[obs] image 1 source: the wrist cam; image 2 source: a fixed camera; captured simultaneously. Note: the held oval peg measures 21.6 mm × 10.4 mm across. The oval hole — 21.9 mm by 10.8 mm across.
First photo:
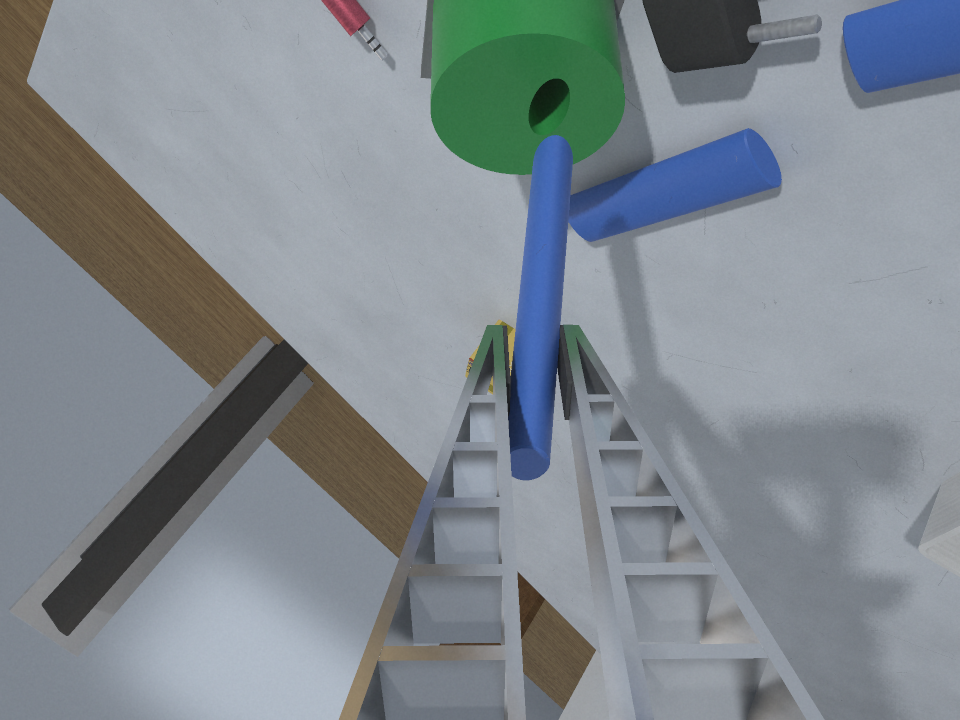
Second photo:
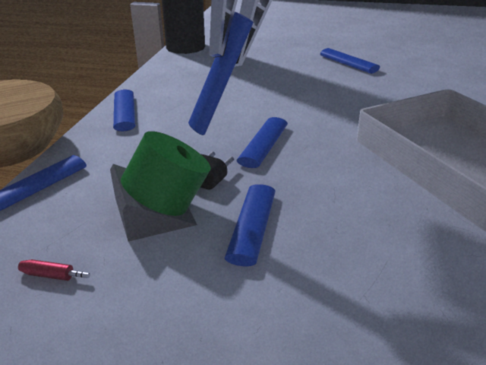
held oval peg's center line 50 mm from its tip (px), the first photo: [538, 325]
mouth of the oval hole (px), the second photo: [183, 152]
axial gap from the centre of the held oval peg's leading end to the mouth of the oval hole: 20.1 mm
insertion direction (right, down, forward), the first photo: [-0.01, -0.90, 0.44]
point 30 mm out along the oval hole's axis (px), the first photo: [554, 195]
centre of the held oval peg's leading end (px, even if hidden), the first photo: [552, 162]
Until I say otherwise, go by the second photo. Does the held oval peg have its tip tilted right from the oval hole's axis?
yes
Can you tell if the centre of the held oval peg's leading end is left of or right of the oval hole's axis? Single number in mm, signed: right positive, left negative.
-0.6
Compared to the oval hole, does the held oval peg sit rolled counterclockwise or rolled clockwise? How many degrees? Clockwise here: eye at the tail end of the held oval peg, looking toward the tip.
counterclockwise, 8°
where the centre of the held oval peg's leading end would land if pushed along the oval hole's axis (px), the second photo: [183, 151]
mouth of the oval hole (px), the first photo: [549, 108]
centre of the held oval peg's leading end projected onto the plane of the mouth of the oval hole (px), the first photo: [549, 105]
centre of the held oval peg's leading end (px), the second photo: [196, 128]
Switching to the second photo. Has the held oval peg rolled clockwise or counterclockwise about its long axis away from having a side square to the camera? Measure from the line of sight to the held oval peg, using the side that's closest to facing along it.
counterclockwise
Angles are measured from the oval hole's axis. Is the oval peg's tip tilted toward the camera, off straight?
No.
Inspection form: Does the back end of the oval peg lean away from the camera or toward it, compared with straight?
The back end leans 3° toward the camera.
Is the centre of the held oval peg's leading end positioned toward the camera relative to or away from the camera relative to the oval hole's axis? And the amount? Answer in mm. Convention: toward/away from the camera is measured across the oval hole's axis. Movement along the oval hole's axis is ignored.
away, 1.0 mm
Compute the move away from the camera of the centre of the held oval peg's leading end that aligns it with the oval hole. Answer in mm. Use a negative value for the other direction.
-1.0
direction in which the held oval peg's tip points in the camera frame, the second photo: [-0.41, 0.84, 0.36]
